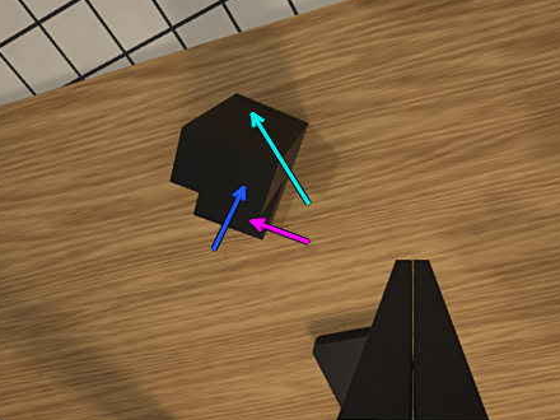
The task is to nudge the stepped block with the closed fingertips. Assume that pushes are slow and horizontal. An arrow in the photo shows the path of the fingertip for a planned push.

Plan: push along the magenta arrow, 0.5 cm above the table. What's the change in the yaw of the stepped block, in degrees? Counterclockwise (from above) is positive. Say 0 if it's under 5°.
-18

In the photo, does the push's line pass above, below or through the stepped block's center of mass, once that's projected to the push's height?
Below it

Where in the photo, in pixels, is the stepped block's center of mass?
[246, 164]
